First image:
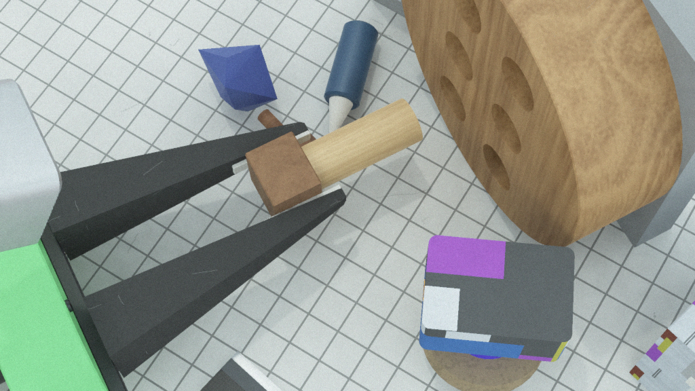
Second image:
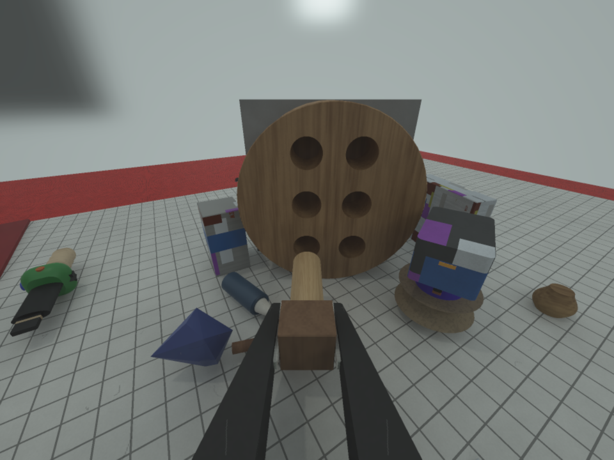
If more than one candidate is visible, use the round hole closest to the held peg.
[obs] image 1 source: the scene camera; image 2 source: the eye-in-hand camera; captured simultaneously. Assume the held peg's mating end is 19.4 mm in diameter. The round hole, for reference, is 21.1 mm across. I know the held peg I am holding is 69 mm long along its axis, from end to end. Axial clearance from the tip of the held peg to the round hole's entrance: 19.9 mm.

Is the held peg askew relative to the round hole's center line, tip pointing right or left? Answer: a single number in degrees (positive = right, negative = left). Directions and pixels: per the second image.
0

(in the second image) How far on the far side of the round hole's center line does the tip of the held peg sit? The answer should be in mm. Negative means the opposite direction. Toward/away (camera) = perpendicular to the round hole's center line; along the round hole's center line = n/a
0.3
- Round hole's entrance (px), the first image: (452, 98)
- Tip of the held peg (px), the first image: (411, 119)
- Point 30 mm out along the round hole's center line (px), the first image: (389, 129)
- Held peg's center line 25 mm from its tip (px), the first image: (358, 145)
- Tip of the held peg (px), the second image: (306, 262)
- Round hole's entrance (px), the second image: (306, 247)
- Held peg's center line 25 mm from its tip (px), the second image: (306, 287)
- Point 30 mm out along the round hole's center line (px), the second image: (306, 271)
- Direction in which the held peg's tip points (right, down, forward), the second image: [0.00, -0.49, 0.87]
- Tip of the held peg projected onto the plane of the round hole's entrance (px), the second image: (306, 247)
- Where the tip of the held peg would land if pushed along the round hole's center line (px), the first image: (453, 99)
